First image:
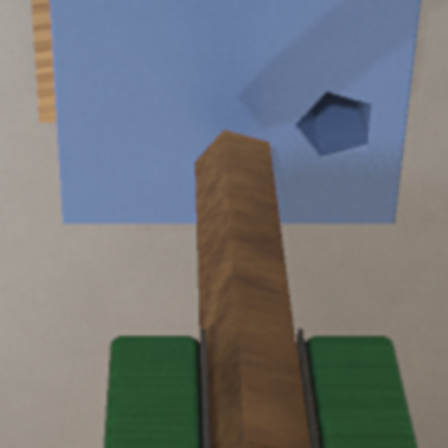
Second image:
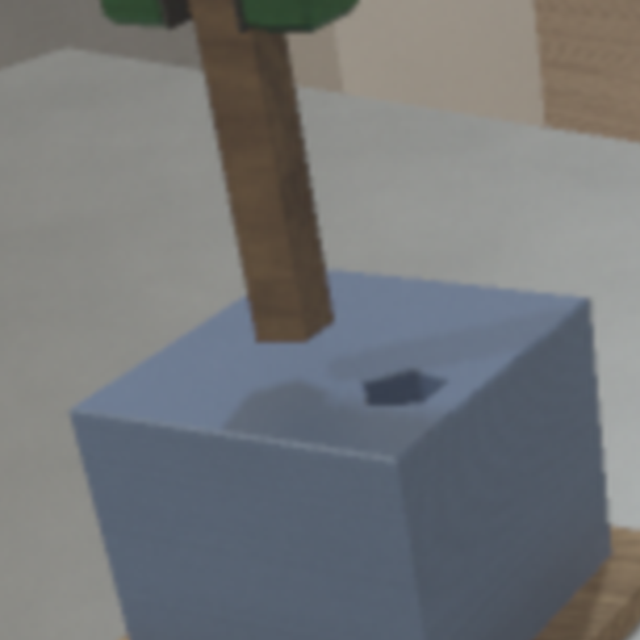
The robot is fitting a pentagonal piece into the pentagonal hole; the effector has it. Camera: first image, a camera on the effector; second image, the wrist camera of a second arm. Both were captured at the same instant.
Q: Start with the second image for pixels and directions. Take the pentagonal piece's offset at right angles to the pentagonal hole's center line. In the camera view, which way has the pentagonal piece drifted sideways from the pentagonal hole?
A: To the left
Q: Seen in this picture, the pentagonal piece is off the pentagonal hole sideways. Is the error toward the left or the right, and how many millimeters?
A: Toward the left, 14.8 mm
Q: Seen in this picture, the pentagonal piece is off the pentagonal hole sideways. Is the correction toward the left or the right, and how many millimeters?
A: Toward the right, 14.8 mm
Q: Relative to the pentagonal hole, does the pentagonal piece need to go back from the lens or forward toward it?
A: Forward toward the lens, 8.9 mm.
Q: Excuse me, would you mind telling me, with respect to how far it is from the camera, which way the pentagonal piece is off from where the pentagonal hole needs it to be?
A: Too far from the camera
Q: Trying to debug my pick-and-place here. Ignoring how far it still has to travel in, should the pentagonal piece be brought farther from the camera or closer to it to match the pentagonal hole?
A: Closer
